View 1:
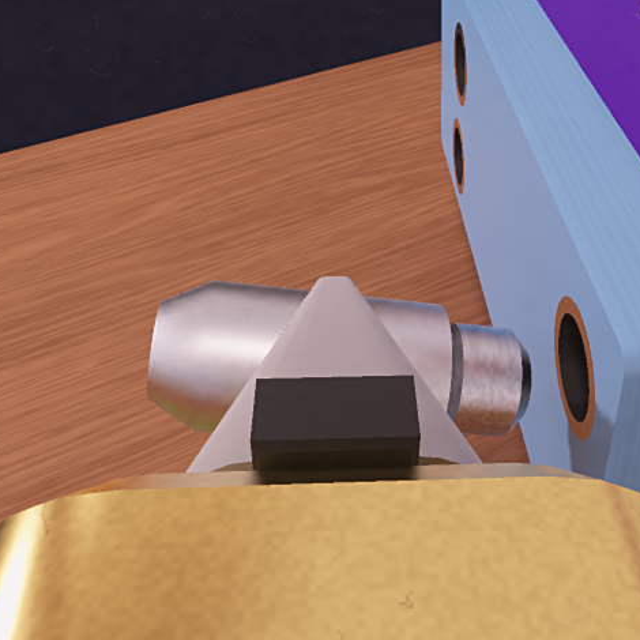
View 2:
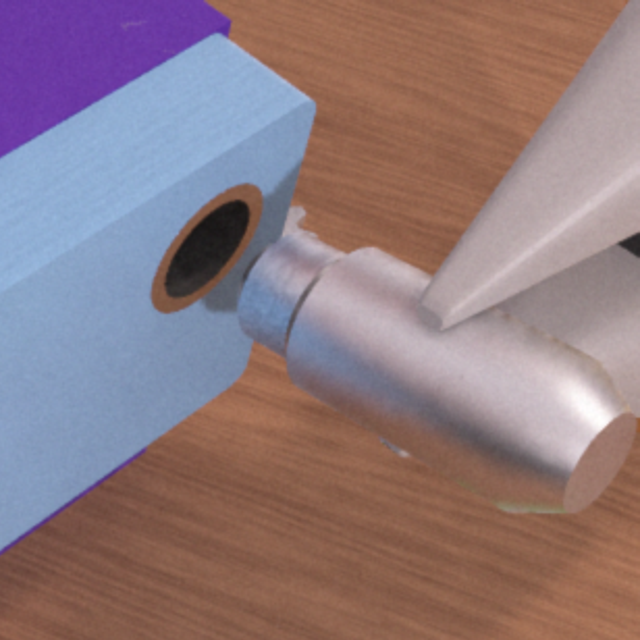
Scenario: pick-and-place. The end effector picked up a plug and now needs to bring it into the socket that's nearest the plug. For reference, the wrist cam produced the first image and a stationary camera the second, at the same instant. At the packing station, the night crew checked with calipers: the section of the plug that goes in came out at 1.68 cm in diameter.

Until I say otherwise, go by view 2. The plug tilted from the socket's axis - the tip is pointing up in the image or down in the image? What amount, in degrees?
8° down
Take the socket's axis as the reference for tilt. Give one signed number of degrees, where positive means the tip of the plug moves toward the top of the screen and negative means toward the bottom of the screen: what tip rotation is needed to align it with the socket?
8
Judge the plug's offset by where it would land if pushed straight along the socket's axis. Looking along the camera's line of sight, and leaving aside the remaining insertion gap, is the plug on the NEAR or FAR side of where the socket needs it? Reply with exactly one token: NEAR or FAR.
FAR
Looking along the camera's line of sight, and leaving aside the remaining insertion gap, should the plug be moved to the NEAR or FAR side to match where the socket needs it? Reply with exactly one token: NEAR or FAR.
NEAR
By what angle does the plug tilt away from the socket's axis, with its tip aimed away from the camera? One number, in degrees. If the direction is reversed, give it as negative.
11
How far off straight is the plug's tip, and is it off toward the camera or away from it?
11°, away from the camera
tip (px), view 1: [517, 383]
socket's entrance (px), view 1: [573, 367]
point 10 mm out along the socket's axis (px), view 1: [511, 372]
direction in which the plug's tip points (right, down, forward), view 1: [0.97, 0.12, 0.19]
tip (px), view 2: [265, 279]
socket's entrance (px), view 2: [207, 249]
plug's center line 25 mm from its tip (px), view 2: [403, 354]
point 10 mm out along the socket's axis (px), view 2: [256, 289]
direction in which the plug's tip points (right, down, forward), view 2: [-0.63, -0.50, 0.60]
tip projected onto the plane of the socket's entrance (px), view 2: [219, 241]
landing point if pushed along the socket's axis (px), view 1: [577, 378]
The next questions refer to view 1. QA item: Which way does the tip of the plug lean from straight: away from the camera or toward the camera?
The tip leans 10° away from the camera.
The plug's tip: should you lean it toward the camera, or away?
toward
